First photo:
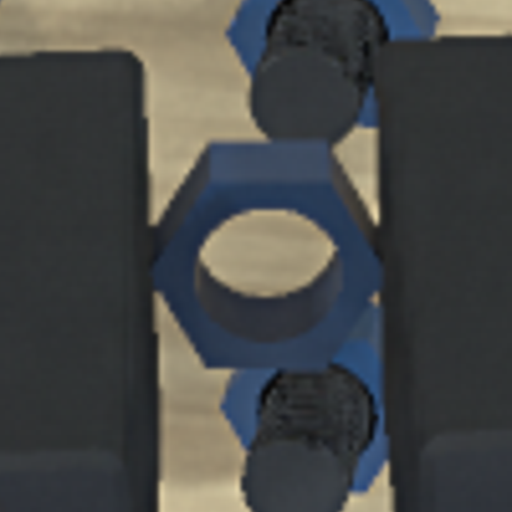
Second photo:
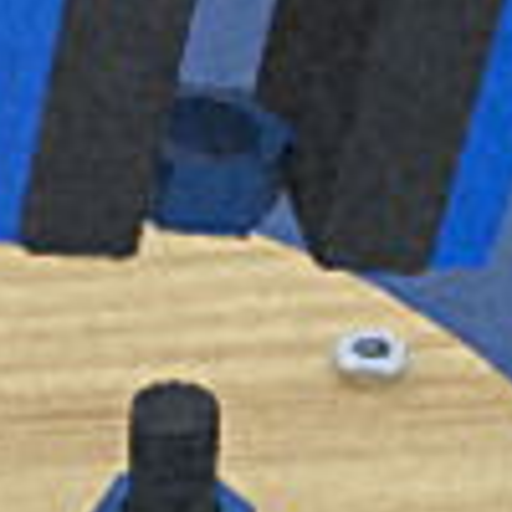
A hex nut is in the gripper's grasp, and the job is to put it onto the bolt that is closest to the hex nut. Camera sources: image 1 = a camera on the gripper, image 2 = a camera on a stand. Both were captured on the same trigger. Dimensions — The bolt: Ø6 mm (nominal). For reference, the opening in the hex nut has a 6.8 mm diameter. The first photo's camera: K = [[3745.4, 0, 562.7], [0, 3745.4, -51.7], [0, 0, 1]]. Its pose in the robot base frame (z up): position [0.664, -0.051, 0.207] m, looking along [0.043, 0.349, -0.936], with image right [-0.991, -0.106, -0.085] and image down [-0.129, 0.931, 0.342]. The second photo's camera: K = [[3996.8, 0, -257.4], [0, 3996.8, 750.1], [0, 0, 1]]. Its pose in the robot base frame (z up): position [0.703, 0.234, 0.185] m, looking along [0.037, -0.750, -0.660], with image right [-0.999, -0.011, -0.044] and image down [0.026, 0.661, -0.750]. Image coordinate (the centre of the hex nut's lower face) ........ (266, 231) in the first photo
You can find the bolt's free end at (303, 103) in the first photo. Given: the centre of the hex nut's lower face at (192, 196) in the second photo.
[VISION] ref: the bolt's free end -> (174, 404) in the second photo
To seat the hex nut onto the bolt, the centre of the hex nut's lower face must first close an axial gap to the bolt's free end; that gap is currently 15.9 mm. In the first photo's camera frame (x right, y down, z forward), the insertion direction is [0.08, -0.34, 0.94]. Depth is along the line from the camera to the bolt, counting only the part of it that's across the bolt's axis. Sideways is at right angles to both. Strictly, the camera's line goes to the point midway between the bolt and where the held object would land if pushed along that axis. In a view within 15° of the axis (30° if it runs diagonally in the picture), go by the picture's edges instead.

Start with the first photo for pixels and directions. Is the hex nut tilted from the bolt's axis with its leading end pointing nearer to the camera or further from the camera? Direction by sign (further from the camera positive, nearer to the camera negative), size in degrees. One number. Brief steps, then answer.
Leading end at (266, 231)
10 mm back along its center line: (269, 321)
If it were straight, that would be at (231, 322)
The difference has a component of 12.8 px nearer to the camera
At about 19.8 px/mm, that's 12.8 / 19.8 = 0.6 mm
Its rear end leans asin(0.6 / 10) = 3° that way, so its leading end points further from the camera
Answer: 3
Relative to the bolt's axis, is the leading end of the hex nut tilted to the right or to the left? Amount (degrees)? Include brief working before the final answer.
Leading end at (266, 231)
10 mm back along its center line: (269, 321)
If it were straight, that would be at (231, 322)
The difference has a component of 35.6 px to the right
At about 22.17 px/mm, that's 35.6 / 22.17 = 1.6 mm
Its rear end leans asin(1.6 / 10) = 9° that way, so its leading end points to the left
Answer: left, 9°
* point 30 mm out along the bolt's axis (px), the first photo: (201, 361)
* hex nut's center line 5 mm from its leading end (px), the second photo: (208, 126)
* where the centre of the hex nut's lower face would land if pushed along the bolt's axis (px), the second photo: (184, 403)
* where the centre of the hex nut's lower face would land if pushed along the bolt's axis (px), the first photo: (315, 104)
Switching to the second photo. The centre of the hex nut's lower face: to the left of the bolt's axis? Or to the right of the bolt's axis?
right
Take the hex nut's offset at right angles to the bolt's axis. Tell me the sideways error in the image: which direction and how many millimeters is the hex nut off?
Right, 0.6 mm
